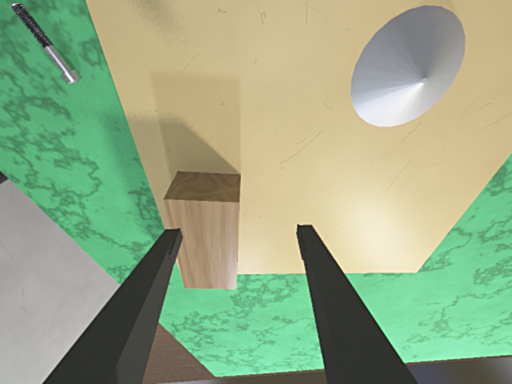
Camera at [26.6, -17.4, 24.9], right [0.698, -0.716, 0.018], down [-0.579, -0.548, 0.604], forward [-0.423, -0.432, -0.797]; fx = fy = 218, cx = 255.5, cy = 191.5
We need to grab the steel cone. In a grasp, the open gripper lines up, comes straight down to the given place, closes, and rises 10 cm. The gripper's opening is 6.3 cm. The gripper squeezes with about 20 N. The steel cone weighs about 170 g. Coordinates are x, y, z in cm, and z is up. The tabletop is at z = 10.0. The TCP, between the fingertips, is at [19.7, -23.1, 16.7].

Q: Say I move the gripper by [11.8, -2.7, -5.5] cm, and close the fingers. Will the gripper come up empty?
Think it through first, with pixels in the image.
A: Open fingertips: [360, 80] and [470, 76]
Their height above the table: 1.2 cm
Way in: clear.
The fingers overlap it by 0.7 cm from their tips.
They meet a corner or a slope.
That's too steep for friction to hold.
Answer: Yes
